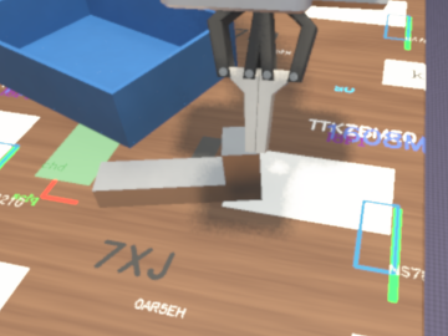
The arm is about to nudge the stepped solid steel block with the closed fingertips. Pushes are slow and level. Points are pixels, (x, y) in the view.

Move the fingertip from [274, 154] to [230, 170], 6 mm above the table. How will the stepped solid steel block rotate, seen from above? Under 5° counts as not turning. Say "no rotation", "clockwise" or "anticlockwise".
clockwise
